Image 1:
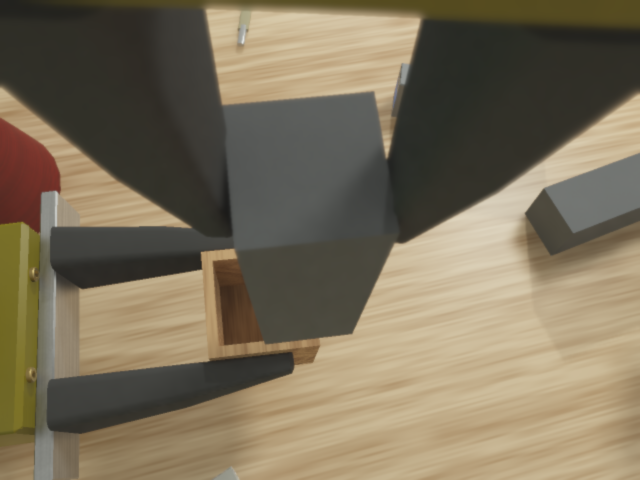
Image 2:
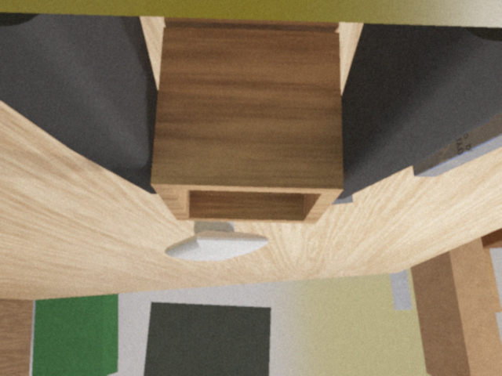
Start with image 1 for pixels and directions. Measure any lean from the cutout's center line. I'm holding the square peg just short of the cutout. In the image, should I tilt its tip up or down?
Down

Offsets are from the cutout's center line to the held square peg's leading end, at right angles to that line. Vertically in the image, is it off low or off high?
Low

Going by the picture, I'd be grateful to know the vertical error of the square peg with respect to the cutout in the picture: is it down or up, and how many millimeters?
Down, 5.5 mm

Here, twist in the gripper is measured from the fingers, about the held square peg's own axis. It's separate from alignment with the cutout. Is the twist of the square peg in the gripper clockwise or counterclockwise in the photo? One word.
counterclockwise

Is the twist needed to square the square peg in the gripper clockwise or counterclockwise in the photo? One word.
clockwise

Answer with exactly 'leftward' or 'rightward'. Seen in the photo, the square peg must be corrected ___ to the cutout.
leftward

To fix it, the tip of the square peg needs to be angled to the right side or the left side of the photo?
It needs to be angled to the left side.

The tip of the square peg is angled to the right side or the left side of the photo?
It is angled to the right side.

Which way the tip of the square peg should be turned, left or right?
It should be turned to the left.
